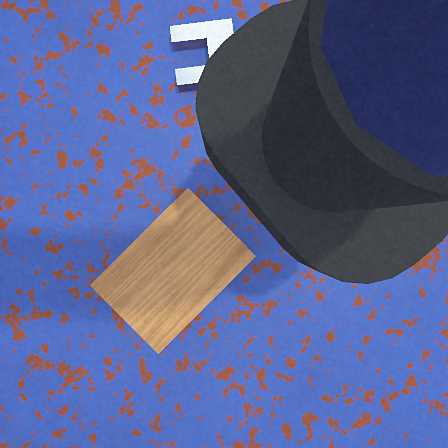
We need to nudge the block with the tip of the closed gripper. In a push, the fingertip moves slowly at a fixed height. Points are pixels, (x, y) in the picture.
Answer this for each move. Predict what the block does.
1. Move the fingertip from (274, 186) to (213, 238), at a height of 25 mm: It slides along with almost no turn.
